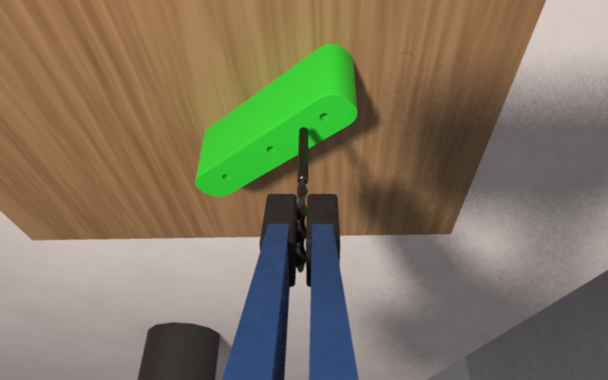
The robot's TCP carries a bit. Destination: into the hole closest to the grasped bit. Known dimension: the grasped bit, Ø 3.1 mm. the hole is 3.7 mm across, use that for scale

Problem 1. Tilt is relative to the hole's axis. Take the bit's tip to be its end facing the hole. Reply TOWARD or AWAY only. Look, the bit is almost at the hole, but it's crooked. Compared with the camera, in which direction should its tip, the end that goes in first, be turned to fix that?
TOWARD
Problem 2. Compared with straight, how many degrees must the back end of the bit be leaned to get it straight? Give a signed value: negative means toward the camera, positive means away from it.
+13°
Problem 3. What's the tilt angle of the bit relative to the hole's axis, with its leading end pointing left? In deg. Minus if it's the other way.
0
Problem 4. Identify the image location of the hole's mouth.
(324, 117)
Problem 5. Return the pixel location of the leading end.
(303, 130)
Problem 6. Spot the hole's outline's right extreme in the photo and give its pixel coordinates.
(330, 117)
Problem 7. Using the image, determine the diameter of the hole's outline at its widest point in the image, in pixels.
11 px
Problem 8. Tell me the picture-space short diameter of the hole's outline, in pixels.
8 px
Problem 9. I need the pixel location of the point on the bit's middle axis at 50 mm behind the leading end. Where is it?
(301, 248)
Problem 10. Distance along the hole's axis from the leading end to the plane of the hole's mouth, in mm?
5.4 mm
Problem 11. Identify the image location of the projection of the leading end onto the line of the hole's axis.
(325, 129)
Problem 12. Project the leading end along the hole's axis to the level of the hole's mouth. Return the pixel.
(304, 118)
